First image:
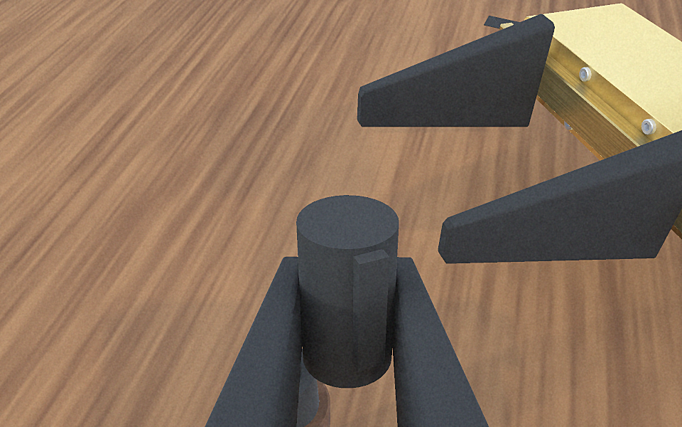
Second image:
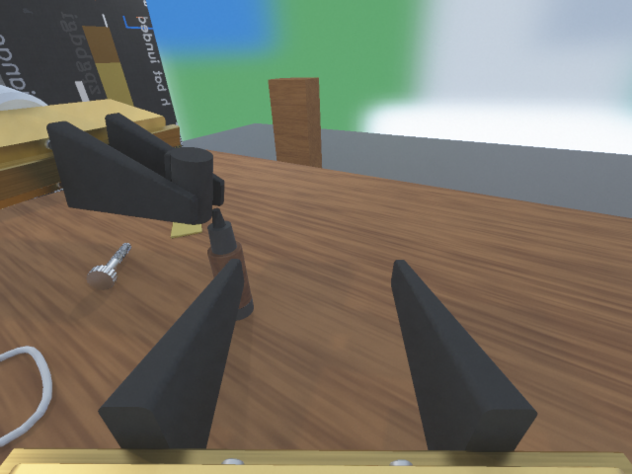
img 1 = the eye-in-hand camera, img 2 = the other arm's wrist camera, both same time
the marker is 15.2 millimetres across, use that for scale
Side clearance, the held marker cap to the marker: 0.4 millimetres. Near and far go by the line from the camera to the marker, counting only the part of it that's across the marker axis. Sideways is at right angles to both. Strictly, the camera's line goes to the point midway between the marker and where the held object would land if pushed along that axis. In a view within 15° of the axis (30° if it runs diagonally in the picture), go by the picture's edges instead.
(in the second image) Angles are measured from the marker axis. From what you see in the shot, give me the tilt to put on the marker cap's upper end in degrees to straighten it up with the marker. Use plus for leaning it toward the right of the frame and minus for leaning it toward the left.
-12°

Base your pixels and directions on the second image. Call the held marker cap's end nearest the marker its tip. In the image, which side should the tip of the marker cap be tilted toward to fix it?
Right

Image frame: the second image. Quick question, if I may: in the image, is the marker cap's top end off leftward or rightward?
It is off 12° rightward.

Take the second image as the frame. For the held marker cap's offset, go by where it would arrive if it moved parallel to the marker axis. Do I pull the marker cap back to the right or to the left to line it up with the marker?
right

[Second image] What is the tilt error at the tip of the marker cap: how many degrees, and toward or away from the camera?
9° away from the camera

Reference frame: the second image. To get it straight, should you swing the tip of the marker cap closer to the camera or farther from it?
closer

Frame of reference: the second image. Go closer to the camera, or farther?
Farther.

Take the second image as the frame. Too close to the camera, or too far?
Too close.

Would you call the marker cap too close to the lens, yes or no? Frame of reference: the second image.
Yes
